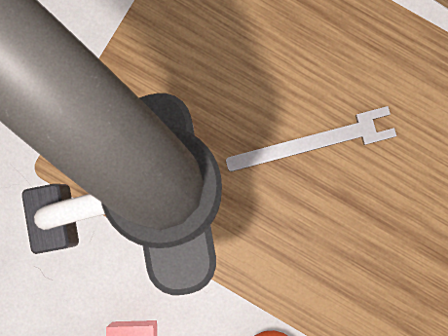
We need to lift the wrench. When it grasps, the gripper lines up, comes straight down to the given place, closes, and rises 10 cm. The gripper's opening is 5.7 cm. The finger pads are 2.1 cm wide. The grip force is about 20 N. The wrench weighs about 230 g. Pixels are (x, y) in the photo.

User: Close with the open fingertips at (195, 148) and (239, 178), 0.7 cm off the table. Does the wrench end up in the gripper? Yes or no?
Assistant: No
